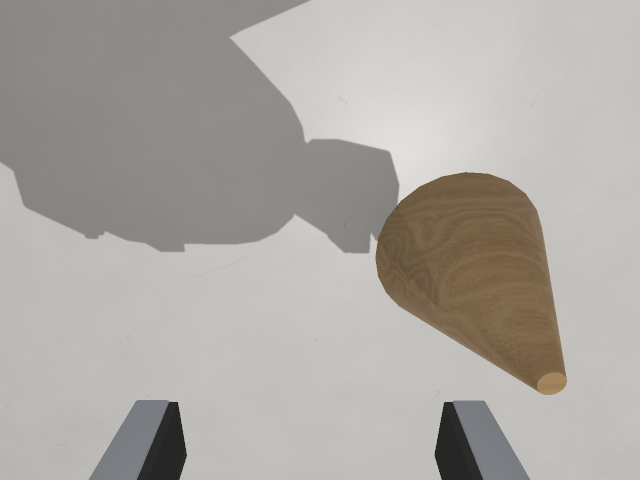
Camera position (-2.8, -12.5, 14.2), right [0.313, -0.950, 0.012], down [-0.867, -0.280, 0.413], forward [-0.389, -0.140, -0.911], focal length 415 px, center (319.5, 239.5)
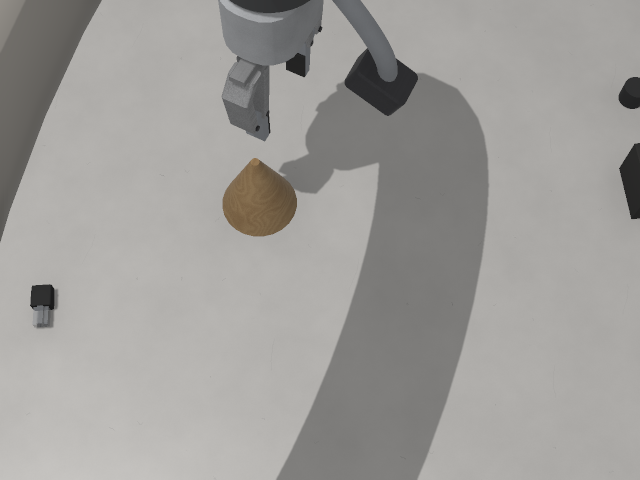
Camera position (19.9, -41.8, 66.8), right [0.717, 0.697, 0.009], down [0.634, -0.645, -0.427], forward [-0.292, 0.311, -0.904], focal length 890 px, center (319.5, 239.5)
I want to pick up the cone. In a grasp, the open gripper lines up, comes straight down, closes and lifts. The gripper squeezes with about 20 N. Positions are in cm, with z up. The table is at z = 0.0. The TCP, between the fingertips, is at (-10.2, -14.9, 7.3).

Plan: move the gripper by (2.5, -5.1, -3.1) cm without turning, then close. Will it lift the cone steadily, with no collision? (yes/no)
yes
